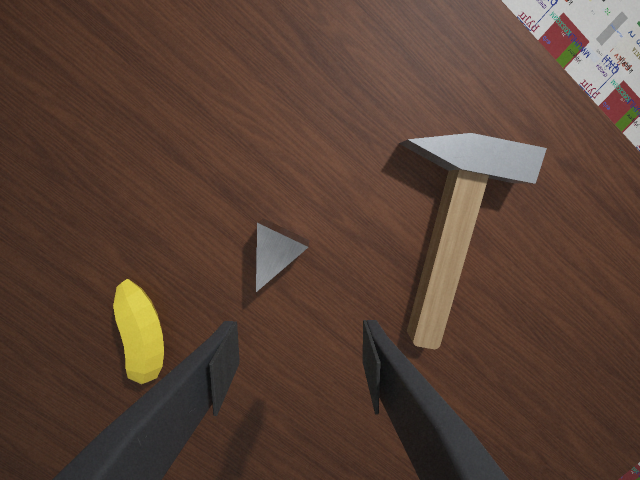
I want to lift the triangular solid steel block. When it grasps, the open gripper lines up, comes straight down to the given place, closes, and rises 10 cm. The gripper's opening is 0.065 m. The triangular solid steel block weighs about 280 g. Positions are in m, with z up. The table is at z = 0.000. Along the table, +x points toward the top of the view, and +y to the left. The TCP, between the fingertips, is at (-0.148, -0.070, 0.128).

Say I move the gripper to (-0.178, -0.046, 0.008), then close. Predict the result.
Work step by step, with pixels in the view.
Open fingertips: (246, 305) and (317, 304)
Their height above the table: 0.008 m
Way in: clear.
Between the pads: nothing. They close 0.008 m to the side of it.
Answer: The fingers miss it, and close on air.

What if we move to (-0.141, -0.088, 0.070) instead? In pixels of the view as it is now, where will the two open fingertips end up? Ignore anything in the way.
(283, 291) and (376, 290)

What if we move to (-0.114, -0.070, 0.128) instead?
(235, 280) and (364, 279)

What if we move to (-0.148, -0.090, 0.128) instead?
(277, 342) and (401, 341)

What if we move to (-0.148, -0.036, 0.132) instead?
(170, 345) and (297, 344)

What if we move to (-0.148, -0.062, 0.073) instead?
(246, 301) and (339, 300)

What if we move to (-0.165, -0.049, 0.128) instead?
(200, 371) and (322, 370)

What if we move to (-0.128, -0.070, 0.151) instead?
(223, 328) and (371, 327)

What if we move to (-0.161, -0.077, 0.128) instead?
(253, 364) and (375, 363)
